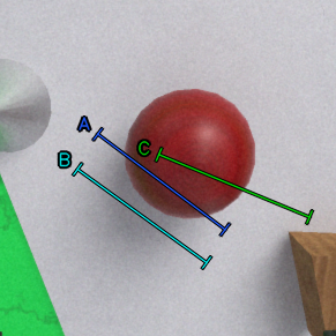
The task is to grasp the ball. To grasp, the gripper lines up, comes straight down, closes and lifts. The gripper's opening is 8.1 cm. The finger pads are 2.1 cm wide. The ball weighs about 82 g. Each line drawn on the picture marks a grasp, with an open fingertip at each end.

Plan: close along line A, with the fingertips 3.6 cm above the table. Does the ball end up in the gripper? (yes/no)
yes
